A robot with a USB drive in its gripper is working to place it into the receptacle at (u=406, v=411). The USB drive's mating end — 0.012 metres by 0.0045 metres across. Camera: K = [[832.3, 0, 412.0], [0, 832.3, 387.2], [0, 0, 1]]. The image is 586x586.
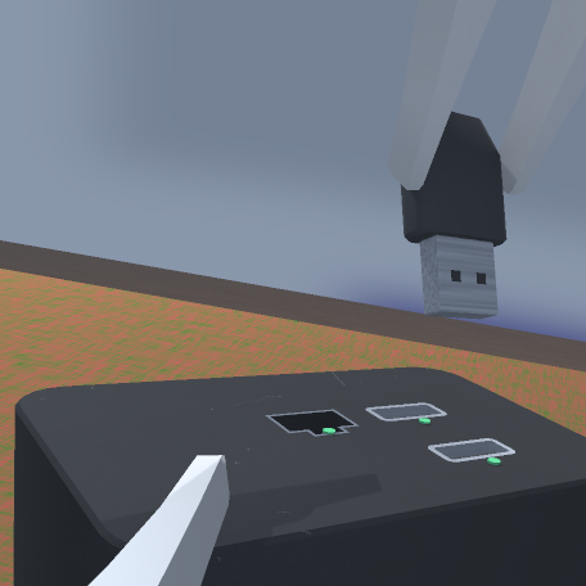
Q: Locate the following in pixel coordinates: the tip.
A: (462, 315)
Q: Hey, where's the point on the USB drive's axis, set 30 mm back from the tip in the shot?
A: (449, 132)
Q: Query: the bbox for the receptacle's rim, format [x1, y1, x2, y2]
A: [370, 404, 442, 419]
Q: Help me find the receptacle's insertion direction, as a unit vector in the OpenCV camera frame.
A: [-0.15, 0.95, 0.29]
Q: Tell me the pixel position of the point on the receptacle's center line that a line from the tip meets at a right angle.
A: (424, 299)
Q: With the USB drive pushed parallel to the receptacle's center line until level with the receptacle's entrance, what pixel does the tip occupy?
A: (442, 434)
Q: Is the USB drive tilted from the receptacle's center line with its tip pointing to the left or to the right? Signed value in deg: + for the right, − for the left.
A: 13
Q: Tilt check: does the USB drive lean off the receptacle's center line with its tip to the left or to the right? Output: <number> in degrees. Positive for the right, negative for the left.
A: 13
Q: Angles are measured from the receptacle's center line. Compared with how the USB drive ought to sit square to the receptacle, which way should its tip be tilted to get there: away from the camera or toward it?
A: Away from the camera
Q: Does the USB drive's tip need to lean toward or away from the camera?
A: It needs to lean away from the camera.
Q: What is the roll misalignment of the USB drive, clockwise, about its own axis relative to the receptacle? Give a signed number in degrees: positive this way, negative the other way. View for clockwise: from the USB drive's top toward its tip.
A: 0
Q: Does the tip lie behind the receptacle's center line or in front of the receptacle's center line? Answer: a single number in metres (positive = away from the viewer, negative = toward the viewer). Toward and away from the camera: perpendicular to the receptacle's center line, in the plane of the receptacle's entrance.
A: -0.0089
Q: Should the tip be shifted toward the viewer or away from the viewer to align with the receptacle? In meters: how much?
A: Away, 0.0089 m
